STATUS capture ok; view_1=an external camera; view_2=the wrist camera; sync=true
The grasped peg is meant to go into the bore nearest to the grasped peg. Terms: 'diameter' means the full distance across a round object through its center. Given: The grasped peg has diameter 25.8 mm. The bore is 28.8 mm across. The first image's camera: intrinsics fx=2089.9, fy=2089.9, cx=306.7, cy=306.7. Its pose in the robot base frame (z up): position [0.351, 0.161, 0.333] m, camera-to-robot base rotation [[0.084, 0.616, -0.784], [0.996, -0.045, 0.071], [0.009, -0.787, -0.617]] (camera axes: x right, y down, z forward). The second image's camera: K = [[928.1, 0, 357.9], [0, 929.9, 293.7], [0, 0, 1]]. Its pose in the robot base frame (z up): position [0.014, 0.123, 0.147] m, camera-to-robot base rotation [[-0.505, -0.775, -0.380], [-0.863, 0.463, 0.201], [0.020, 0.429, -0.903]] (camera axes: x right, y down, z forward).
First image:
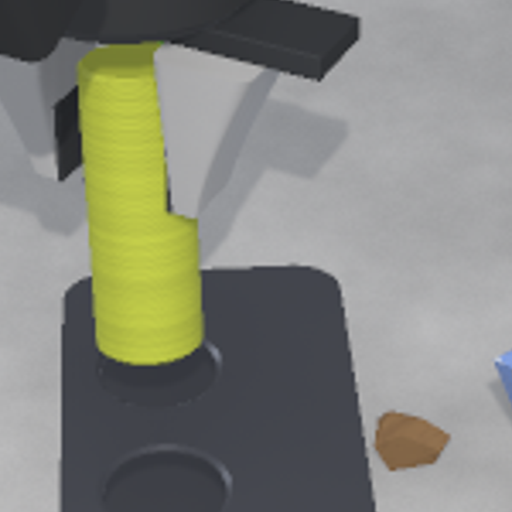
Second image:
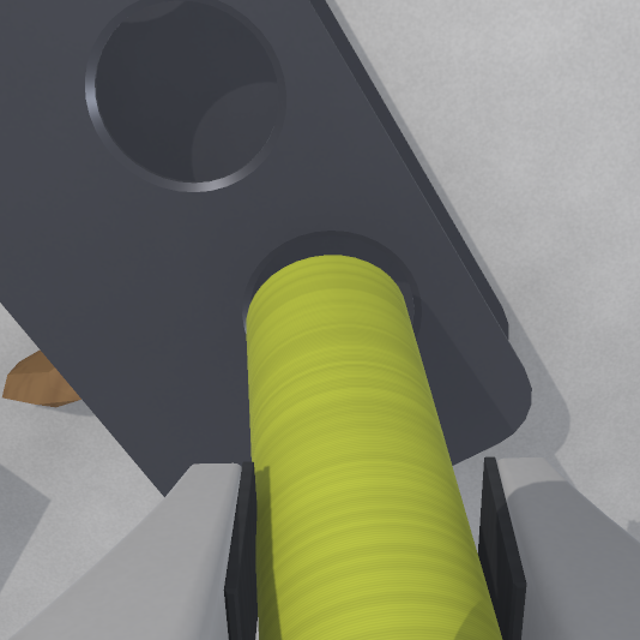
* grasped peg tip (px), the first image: [150, 341]
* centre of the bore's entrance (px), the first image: [159, 366]
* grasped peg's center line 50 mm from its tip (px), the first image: [138, 151]
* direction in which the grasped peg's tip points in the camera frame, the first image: [0.02, 0.89, 0.46]
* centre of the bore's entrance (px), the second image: [332, 314]
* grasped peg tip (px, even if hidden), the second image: [326, 319]
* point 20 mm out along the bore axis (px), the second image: [331, 372]
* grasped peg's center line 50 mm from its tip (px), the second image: [367, 570]
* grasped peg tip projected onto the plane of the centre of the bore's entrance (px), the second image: [327, 287]
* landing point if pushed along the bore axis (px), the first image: [152, 379]
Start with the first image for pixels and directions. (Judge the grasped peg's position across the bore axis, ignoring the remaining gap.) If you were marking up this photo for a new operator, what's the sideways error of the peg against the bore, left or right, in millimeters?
Left, 2 mm
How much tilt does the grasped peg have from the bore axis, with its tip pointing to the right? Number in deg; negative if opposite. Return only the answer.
0.6
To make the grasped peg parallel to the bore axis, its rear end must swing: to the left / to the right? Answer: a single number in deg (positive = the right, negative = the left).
0.6
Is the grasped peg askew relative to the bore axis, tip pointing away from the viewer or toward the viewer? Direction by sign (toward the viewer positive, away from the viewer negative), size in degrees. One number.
10.8
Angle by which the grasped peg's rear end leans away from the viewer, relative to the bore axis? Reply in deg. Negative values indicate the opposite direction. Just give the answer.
10.8
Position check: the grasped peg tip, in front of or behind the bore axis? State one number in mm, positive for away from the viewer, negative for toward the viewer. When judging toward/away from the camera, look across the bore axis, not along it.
-5
